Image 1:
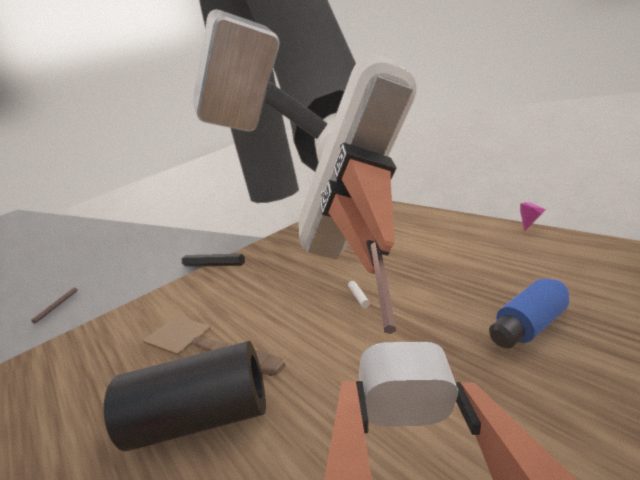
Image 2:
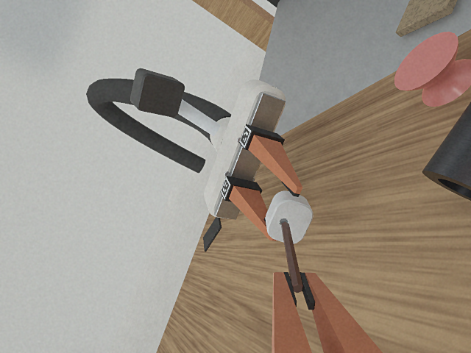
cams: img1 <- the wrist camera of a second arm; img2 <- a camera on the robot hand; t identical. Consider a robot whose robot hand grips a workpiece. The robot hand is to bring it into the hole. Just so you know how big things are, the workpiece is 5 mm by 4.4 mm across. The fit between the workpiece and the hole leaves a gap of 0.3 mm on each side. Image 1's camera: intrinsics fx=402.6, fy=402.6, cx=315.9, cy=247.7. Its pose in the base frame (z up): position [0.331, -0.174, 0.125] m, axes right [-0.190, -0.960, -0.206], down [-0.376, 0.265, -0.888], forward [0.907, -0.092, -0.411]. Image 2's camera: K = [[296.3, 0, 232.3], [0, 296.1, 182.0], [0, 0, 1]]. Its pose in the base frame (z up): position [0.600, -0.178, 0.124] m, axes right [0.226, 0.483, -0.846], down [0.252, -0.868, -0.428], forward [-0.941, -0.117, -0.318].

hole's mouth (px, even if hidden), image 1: (404, 356)
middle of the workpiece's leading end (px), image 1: (390, 330)
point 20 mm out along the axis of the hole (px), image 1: (393, 316)
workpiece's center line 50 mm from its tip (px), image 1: (376, 249)
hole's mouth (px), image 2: (283, 222)
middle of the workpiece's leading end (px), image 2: (285, 225)
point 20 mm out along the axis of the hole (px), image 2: (288, 238)
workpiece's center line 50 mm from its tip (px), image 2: (296, 283)
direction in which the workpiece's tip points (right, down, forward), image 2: [0.06, -0.38, 0.92]
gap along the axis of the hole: 0.0107 m
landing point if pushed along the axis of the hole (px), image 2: (282, 217)
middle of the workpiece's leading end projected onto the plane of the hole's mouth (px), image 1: (395, 353)

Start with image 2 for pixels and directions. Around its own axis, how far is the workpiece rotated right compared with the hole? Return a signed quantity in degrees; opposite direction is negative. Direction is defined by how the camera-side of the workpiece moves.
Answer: -18

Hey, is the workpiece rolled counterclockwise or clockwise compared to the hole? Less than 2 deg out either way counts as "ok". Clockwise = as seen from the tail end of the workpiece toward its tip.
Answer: counterclockwise

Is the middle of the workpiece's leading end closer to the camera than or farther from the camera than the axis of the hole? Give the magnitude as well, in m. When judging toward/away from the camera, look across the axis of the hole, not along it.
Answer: closer, 0.0038 m

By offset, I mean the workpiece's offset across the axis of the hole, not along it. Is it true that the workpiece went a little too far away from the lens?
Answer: No

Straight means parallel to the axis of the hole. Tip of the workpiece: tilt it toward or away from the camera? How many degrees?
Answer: Away, 2°

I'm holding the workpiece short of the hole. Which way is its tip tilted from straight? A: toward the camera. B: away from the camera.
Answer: A

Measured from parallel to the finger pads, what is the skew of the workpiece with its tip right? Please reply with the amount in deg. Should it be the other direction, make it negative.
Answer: 3
